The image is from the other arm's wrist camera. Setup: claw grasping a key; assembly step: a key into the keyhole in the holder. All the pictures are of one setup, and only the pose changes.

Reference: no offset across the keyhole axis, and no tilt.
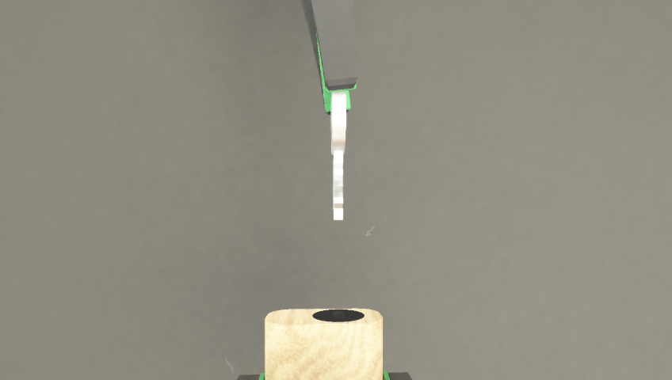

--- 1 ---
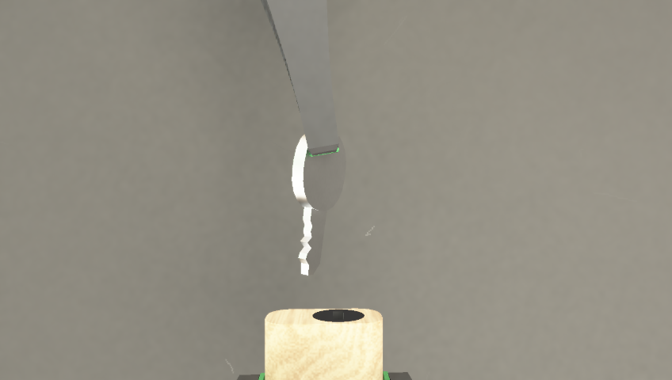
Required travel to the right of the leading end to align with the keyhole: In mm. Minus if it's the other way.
8.7
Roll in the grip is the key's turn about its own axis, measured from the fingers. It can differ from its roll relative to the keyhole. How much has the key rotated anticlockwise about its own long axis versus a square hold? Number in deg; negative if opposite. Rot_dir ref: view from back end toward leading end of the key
-31
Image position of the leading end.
[307, 274]

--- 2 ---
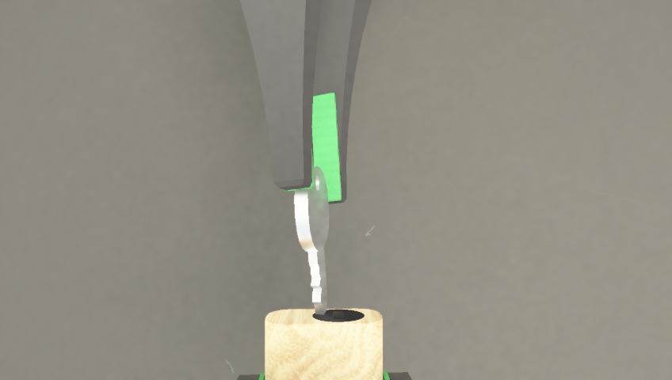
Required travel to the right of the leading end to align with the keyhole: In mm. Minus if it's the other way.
4.9
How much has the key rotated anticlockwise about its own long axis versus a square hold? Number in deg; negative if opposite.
6
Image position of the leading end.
[320, 312]
